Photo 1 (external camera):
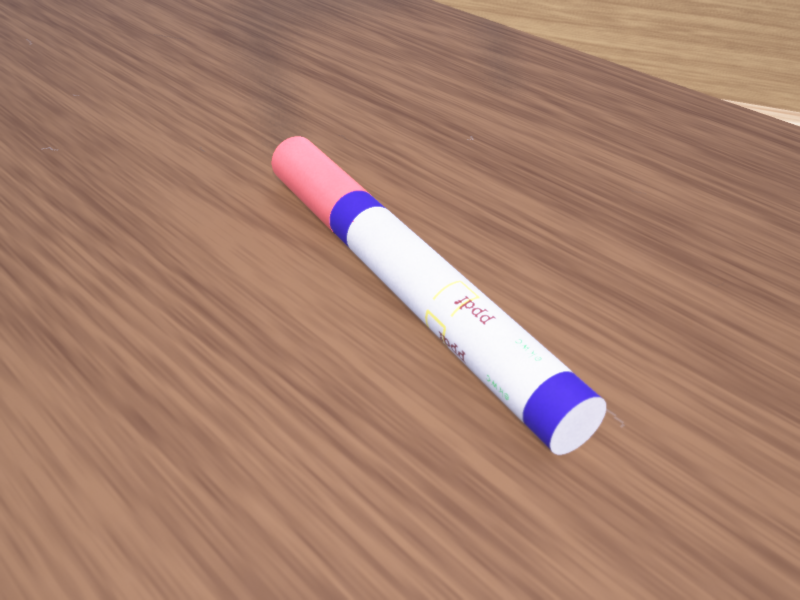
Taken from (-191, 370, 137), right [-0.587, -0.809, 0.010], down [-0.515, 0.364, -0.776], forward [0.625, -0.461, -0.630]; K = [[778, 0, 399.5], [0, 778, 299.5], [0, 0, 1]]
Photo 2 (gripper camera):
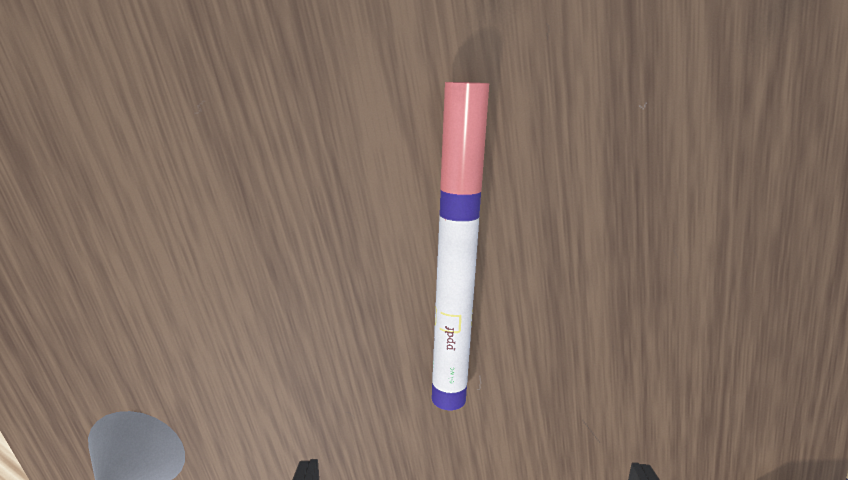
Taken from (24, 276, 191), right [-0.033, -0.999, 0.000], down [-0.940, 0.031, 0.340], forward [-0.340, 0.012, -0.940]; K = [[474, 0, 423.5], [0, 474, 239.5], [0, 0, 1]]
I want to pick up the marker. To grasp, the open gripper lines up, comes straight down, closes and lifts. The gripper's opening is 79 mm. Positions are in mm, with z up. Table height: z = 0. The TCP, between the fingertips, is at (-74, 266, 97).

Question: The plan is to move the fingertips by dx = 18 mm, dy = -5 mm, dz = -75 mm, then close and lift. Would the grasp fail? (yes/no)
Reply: yes

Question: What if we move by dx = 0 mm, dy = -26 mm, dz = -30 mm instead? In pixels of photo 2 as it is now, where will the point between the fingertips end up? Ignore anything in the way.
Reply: (548, 394)
